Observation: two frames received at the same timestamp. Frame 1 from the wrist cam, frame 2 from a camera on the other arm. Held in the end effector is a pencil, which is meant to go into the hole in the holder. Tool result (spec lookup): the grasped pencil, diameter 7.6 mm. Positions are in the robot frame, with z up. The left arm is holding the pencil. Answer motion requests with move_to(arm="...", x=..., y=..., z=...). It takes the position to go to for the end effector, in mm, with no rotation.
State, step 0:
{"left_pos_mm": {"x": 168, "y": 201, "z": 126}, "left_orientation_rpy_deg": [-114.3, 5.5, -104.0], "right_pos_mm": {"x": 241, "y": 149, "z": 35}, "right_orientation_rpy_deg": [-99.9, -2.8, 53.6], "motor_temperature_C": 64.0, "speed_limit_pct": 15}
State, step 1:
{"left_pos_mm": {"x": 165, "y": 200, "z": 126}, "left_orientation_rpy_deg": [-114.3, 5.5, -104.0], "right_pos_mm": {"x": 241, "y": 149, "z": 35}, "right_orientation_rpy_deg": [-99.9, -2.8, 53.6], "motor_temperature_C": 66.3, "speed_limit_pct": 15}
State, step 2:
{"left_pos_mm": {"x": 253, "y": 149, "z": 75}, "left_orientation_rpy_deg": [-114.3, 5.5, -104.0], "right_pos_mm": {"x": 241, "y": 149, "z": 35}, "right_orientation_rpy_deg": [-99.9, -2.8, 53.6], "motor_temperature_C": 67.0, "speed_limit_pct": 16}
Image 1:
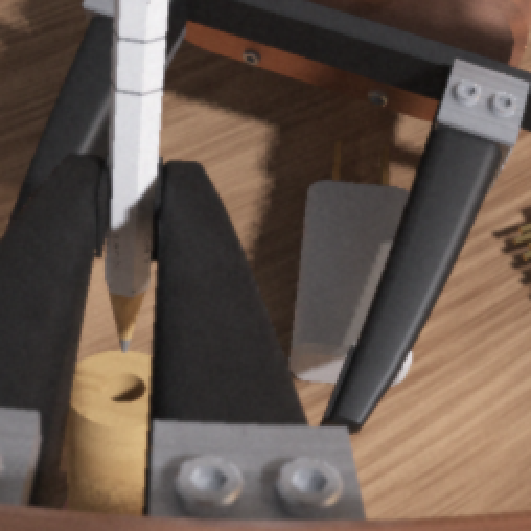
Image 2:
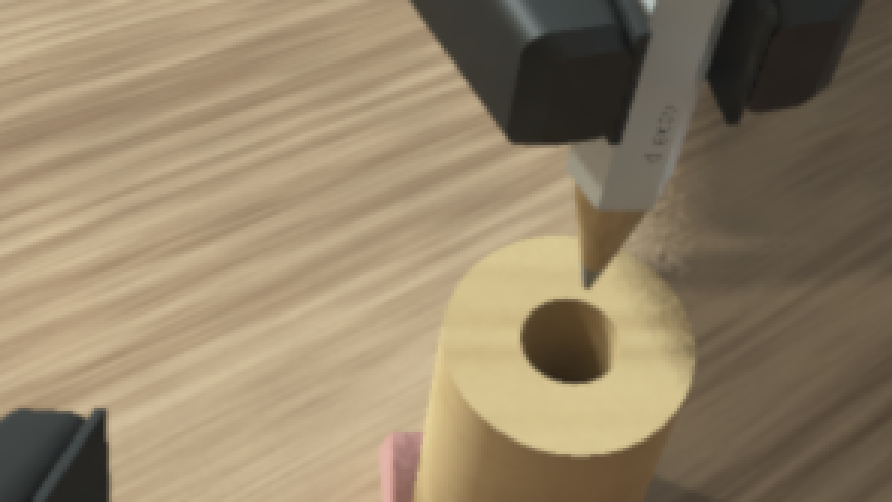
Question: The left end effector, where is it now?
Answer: {"x": 253, "y": 149, "z": 75}

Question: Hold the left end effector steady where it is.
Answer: move_to(arm="left", x=253, y=149, z=75)
